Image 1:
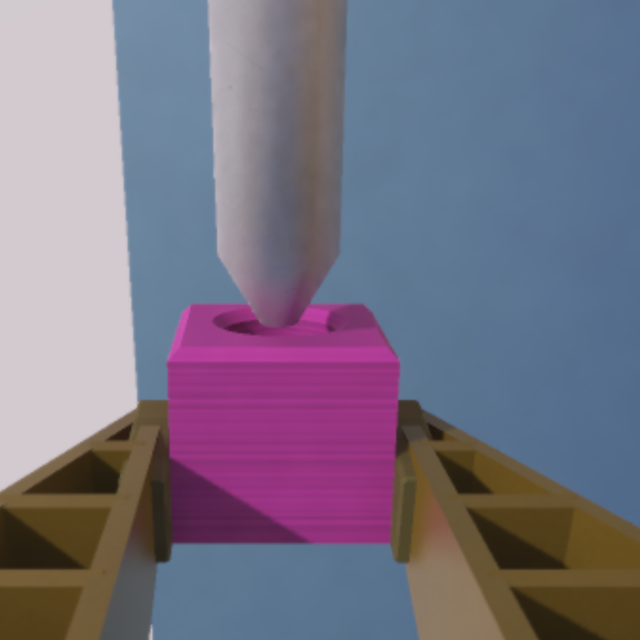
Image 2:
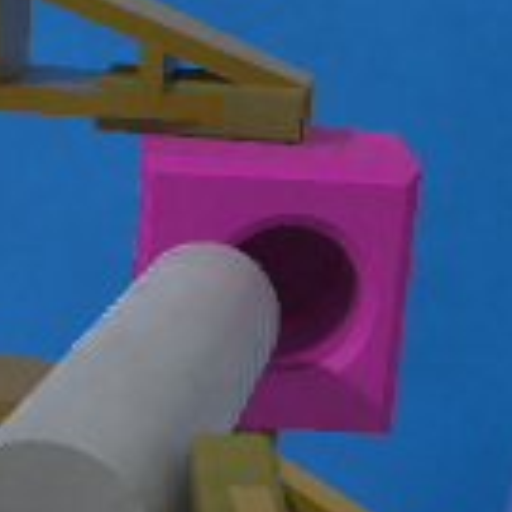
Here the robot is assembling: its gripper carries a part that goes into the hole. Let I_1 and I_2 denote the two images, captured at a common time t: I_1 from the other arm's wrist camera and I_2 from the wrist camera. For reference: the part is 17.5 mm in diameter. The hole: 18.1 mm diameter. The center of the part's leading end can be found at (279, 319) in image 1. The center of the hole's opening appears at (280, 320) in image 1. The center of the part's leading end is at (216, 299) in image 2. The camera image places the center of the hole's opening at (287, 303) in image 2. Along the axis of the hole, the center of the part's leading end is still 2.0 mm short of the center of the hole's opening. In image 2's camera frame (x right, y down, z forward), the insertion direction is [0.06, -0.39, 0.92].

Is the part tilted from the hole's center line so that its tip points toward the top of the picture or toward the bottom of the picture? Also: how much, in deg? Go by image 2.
down, 1.5 degrees
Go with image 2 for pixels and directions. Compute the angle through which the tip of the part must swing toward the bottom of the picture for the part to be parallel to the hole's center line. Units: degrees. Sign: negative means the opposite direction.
-1.5
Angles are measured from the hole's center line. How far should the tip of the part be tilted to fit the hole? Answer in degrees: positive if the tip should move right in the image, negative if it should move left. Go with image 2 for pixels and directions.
-10.0°
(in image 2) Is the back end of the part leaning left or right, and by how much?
Left, 10.0°
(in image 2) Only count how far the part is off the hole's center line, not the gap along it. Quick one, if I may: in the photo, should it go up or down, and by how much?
Down, 0.8 mm
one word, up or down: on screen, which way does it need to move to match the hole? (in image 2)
down
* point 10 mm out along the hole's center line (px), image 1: (281, 256)
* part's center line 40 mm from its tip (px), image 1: (277, 25)
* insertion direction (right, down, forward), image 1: [0.00, 0.94, 0.35]
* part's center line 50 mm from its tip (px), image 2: (141, 407)
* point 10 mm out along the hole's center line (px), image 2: (293, 324)
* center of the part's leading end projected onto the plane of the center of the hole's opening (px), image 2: (216, 295)
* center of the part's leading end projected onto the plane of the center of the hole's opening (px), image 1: (278, 333)
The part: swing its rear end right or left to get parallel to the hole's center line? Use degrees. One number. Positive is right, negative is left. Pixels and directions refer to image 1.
+0.8
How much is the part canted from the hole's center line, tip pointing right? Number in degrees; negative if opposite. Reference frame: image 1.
+0.8
